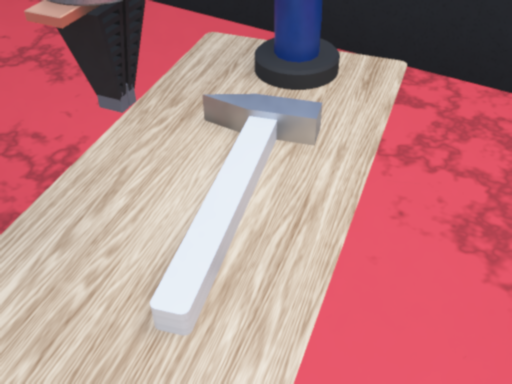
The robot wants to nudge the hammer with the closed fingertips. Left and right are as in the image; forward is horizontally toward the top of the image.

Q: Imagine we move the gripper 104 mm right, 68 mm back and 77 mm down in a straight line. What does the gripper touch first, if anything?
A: Nothing
